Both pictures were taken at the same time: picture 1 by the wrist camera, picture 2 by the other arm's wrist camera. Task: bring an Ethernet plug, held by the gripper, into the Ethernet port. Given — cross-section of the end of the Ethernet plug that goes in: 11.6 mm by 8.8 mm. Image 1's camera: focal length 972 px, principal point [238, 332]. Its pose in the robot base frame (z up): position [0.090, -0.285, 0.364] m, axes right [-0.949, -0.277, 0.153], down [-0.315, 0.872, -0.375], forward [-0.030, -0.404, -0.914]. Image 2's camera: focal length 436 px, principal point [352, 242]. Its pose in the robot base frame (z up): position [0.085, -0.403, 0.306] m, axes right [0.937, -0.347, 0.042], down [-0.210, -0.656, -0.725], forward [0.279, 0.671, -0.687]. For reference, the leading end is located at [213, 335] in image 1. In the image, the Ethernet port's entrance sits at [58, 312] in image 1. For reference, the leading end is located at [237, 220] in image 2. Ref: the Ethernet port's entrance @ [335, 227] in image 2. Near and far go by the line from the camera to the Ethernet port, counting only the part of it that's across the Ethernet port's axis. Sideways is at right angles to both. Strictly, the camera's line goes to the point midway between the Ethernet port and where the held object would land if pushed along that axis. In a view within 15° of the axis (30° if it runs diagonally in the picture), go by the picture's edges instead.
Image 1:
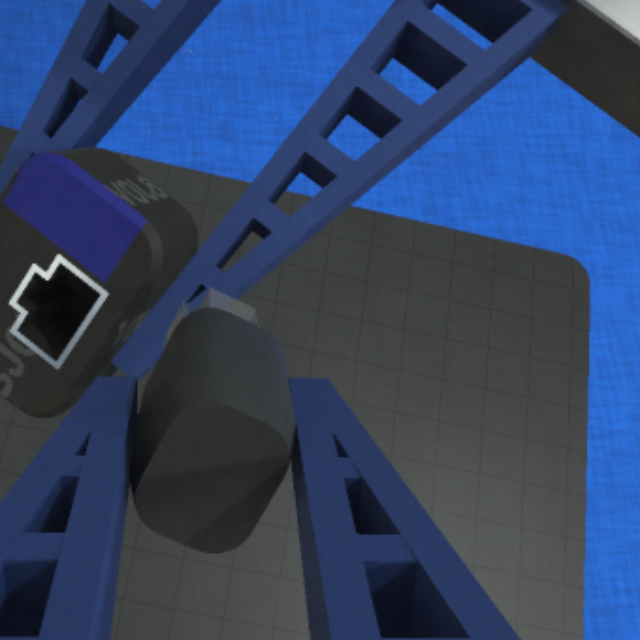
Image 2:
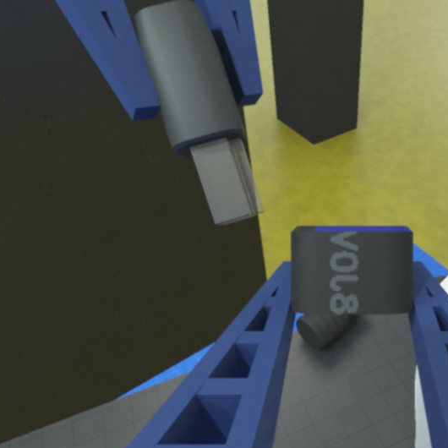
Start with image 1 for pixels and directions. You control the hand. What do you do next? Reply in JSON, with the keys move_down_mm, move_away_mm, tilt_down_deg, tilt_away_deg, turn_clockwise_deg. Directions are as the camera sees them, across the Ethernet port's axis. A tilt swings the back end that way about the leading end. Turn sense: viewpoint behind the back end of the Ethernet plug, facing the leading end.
{"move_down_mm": -13.1, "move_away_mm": 18.2, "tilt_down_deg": -14, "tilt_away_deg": 11, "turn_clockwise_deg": 8}
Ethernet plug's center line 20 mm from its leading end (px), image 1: [212, 396]
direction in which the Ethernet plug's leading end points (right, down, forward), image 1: [-0.02, -0.33, 0.94]
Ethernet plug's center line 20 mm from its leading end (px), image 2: [204, 121]
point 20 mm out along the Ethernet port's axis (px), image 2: [335, 138]
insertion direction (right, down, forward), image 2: [0.00, 1.00, 0.01]
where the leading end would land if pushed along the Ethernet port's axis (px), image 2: [237, 226]
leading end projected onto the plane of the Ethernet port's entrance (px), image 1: [215, 333]
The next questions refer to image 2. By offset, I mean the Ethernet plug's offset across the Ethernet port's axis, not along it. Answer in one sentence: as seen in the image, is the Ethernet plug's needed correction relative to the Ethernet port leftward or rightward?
Its needed correction is rightward.
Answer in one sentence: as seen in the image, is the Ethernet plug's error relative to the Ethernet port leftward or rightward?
Its error is leftward.
